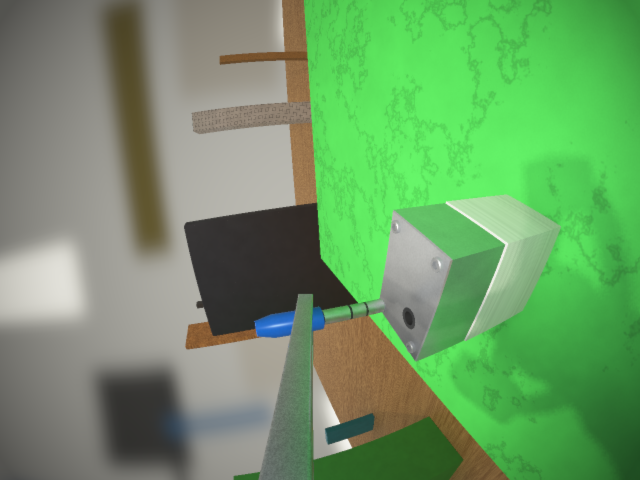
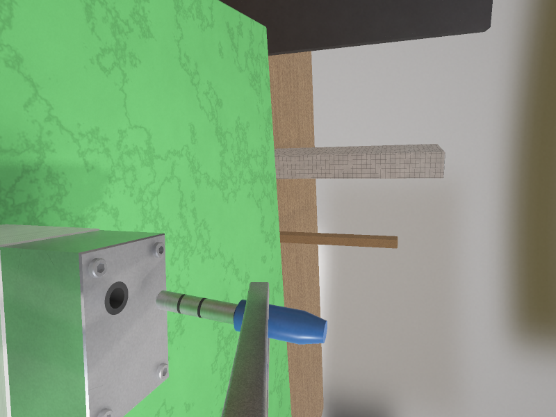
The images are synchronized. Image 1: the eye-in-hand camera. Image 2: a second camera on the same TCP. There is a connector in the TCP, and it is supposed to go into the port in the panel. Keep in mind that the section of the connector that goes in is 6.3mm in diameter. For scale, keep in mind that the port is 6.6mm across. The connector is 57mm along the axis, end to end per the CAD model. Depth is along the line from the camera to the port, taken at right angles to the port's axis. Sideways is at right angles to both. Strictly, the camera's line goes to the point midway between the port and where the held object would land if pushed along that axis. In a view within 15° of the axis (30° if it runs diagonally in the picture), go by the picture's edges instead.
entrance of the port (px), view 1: (408, 318)
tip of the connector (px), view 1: (382, 304)
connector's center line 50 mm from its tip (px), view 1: (273, 326)
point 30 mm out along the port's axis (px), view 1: (347, 336)
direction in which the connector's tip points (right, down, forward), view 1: [0.95, -0.10, 0.30]
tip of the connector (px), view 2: (159, 299)
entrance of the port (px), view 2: (116, 298)
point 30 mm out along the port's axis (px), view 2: (199, 307)
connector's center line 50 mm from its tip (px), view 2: (301, 327)
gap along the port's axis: 9 mm
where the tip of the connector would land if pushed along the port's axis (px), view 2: (137, 296)
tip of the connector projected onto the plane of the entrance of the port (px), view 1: (399, 300)
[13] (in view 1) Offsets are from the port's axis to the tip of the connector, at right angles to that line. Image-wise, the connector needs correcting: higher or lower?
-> Lower
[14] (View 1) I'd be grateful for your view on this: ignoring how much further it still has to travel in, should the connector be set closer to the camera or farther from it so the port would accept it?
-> closer
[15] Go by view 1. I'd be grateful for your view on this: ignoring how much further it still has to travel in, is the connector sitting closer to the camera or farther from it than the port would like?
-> farther
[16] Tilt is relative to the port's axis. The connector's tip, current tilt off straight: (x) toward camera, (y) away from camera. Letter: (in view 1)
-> y
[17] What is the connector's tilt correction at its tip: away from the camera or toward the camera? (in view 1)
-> The tip needs 3° toward the camera.
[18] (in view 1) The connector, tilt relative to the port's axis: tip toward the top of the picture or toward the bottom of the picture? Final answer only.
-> down
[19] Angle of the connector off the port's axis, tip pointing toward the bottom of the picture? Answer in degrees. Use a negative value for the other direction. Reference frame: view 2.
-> -4
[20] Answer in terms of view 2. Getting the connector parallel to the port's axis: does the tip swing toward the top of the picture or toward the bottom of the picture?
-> down
